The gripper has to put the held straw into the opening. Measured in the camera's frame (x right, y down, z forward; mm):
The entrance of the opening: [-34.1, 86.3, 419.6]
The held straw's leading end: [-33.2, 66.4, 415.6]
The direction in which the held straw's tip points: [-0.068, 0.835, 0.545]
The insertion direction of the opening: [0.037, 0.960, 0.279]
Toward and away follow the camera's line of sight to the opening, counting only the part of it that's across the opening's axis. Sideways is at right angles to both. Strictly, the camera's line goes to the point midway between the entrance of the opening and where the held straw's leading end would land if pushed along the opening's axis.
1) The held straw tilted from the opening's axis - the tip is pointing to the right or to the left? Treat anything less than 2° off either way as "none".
left
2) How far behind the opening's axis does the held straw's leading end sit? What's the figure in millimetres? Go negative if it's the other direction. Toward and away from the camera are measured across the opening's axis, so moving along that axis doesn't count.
2
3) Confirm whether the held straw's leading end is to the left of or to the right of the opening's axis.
right
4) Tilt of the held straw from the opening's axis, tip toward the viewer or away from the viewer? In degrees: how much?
away, 18°
